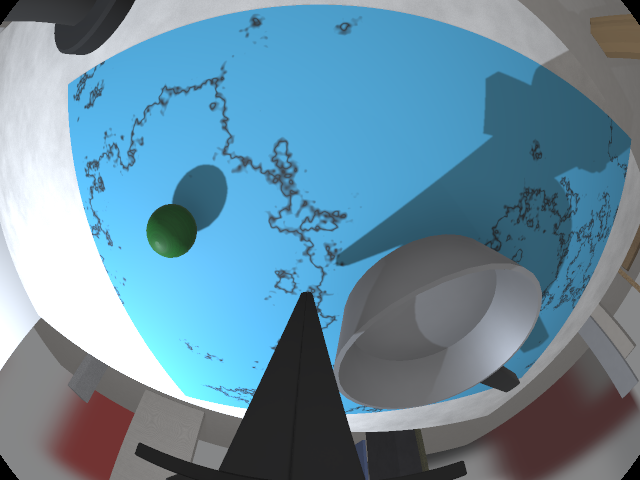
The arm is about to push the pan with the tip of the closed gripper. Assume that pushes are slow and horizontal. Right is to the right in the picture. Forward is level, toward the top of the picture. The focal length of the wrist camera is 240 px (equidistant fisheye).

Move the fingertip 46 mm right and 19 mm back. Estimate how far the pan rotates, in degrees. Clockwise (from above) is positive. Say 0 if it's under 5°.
0

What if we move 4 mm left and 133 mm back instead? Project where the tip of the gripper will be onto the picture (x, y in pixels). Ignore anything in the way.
(308, 393)

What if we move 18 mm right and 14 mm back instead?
(335, 312)

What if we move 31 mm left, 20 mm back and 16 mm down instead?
(266, 301)

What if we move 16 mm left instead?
(281, 295)

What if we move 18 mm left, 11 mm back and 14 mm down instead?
(283, 293)

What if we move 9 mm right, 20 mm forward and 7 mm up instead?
(323, 275)
